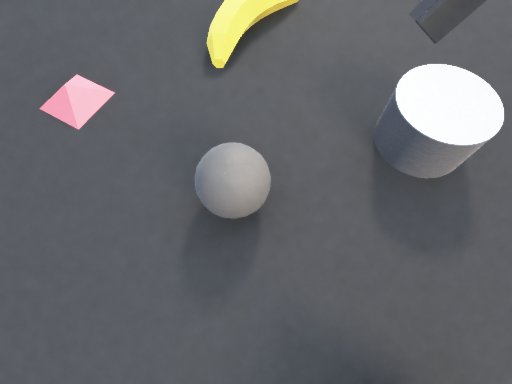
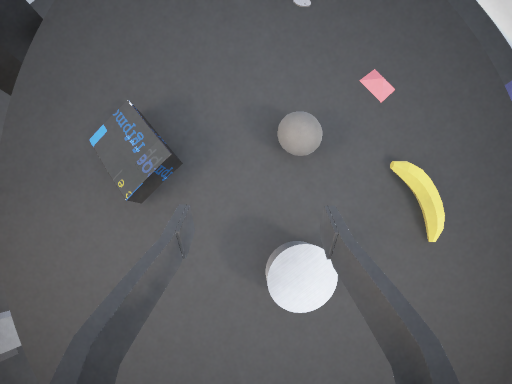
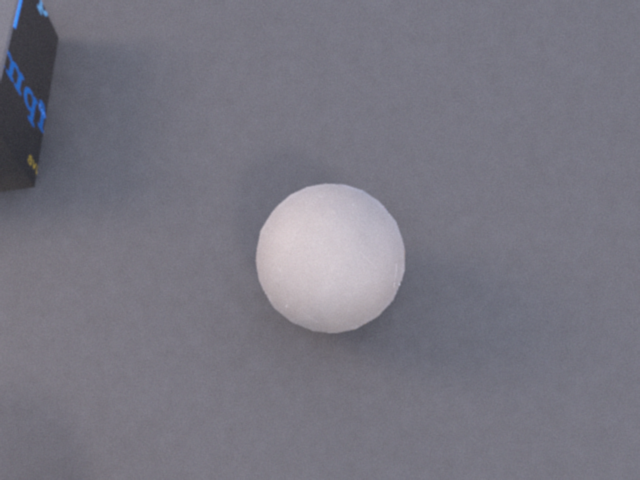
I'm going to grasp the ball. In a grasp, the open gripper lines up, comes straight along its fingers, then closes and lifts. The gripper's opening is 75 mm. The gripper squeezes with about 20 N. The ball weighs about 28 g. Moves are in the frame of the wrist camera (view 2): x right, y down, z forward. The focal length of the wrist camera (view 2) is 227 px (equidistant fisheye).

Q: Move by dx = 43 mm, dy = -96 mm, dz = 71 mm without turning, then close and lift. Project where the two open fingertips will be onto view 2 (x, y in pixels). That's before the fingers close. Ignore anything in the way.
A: (262, 105) and (339, 109)

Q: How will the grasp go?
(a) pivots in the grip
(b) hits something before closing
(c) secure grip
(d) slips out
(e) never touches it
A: d

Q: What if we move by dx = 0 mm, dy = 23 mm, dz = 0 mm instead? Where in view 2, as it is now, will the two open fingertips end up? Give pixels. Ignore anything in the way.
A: (194, 255) and (319, 256)

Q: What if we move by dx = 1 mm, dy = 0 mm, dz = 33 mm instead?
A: (206, 213) and (310, 213)

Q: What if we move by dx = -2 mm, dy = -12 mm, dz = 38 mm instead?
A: (203, 196) and (304, 197)

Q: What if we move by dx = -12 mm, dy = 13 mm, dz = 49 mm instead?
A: (195, 226) and (288, 228)

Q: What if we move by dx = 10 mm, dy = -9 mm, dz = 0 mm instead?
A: (209, 203) and (337, 204)

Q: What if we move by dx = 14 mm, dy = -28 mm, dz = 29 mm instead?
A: (223, 174) and (327, 175)

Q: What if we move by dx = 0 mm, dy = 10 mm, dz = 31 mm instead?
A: (205, 226) and (308, 227)
